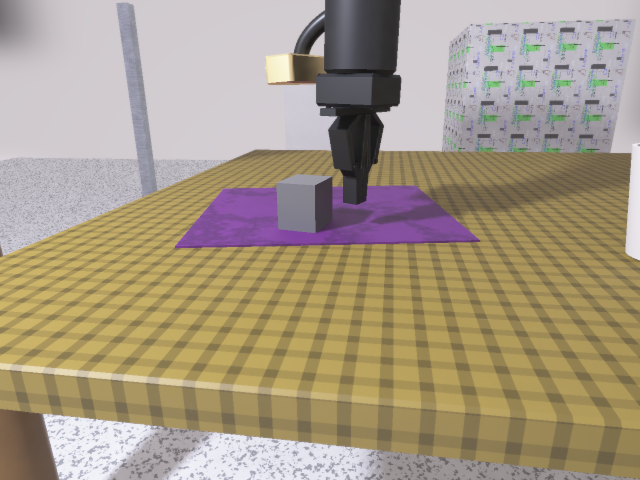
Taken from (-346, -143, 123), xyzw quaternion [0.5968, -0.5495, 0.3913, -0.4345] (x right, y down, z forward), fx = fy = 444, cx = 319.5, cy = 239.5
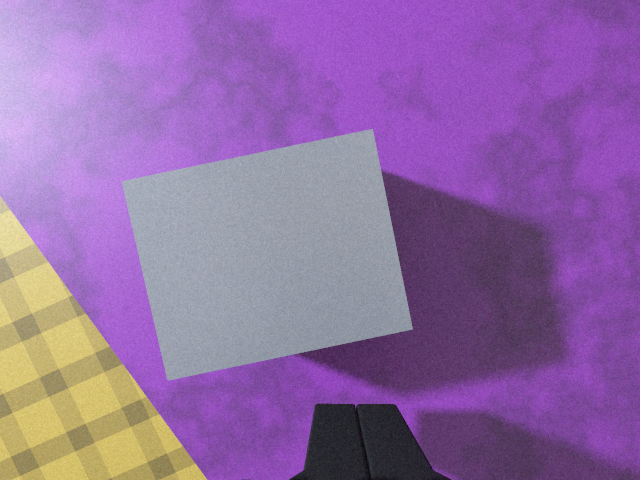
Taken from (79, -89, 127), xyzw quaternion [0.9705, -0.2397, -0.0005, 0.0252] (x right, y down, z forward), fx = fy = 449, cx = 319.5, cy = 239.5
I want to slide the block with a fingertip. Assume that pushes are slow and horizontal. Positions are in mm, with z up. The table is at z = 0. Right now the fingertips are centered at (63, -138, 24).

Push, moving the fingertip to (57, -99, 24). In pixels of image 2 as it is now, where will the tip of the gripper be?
(253, 298)

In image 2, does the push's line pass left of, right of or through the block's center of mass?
Left of it

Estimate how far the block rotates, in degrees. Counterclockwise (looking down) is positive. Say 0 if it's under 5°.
-15

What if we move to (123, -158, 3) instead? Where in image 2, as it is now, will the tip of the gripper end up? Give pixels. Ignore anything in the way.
(568, 362)
